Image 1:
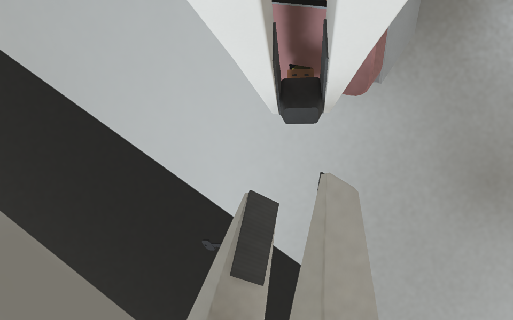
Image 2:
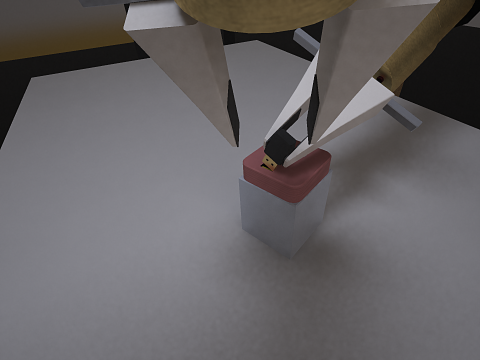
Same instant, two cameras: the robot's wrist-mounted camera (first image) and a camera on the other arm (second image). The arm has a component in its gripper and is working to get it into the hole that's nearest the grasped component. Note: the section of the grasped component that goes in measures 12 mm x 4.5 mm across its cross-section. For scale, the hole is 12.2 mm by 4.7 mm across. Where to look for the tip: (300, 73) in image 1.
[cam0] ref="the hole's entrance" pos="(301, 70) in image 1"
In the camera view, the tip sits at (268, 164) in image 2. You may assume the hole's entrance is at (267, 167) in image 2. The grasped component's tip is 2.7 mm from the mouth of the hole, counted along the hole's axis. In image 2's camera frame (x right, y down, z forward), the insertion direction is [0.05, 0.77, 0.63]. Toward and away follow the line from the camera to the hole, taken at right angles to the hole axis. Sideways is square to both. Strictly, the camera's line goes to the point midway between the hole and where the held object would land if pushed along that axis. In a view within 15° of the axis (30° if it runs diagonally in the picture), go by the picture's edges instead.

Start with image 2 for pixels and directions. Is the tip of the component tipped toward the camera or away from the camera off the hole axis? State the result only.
Away

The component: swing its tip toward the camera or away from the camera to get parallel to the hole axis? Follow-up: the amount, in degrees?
17° toward

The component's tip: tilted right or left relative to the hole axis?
Left

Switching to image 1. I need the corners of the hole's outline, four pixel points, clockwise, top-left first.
(289, 63), (313, 67), (313, 77), (289, 72)

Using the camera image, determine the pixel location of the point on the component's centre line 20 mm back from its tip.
(300, 96)

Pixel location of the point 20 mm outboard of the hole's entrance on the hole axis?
(280, 90)

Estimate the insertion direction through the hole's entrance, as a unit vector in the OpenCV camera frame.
[0.51, -0.58, 0.63]

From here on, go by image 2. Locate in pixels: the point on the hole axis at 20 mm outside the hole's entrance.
(268, 145)

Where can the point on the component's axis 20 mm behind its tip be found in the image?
(278, 149)

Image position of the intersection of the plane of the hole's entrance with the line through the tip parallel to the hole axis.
(268, 167)

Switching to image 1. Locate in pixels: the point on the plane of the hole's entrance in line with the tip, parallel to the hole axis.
(302, 70)

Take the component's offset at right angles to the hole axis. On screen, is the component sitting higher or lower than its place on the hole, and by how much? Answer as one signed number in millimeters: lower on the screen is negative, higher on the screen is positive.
-1 mm

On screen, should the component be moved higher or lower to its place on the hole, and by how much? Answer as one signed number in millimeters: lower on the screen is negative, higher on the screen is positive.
+1 mm

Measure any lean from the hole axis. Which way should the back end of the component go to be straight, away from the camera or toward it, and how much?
Away from the camera, 17 degrees.

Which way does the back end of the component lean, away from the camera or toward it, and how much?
Toward the camera, 17 degrees.
